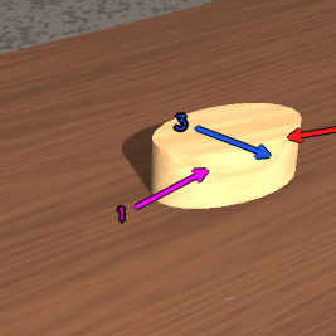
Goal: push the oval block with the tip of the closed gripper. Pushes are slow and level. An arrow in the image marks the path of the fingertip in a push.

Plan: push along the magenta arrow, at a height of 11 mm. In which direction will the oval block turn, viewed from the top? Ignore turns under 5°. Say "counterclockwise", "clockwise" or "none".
clockwise
